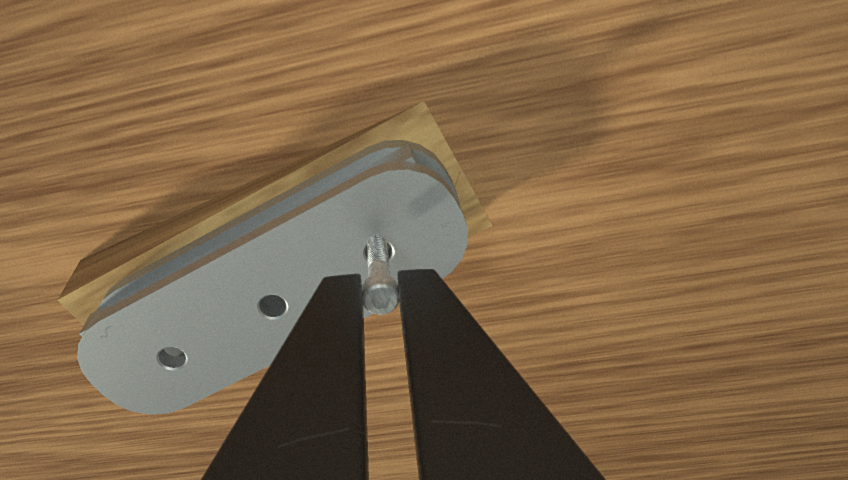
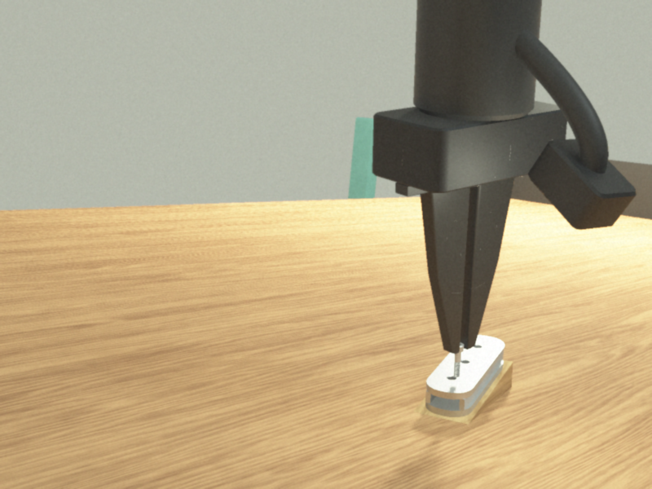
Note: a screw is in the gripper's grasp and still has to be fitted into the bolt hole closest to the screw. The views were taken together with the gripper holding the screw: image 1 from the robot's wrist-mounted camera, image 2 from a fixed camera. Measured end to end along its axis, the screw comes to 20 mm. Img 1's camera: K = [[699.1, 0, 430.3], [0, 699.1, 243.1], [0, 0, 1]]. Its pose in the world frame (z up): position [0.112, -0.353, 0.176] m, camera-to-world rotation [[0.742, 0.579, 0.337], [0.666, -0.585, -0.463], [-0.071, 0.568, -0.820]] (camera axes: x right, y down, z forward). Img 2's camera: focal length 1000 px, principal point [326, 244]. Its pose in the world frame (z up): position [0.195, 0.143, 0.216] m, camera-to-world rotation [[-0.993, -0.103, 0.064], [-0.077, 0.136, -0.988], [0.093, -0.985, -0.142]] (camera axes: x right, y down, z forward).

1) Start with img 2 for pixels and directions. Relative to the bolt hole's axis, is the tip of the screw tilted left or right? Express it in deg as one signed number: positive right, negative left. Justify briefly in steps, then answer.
Tip at [456, 375]
10 mm back along its center line: [457, 360]
If it were straight, that would be at [457, 360]
The difference has a component of 0.0 px left
At about 1.76 px/mm, that's 0.0 / 1.76 = 0.0 mm
Its back end leans asin(0.0 / 10) = 0° that way
=> 0
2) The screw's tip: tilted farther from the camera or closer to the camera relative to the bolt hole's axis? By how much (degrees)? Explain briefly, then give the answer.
If it were straight, the screw would be seen about 65° from end-on
It's seen about 65° from end-on
Its back end leans 65 - 65 = 0°
=> 0°
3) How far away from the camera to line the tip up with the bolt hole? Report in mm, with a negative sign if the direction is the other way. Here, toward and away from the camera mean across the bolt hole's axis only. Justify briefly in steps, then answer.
Img 2: tip at [456, 375], bolt hole at [451, 377]
Img 1: tip at [376, 243], bolt hole at [378, 252]
Let g be the gap along the axis, d the offset away from img 2's camera, and s the offset to the right in img 2
s ≈ 2.9 mm
In img 2 it looks 1.3 mm out along the axis: 0.9 g + 0.43 d = 1.3
In img 1 it looks -0.2 mm across the axis (right is positive): -0.73 d - 0.69 s = -0.2
Solving: g = 2.6 mm, d = -2.5 mm
=> 2.5
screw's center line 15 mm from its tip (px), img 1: [379, 285]
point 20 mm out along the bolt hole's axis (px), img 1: [383, 310]
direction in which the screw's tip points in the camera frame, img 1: [-0.10, -0.49, 0.87]
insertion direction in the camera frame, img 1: [-0.10, -0.49, 0.87]
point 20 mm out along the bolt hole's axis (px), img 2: [453, 346]
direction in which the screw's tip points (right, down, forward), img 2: [-0.01, 0.95, 0.31]
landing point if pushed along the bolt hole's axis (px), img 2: [456, 380]
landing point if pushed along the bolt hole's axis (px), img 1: [376, 236]
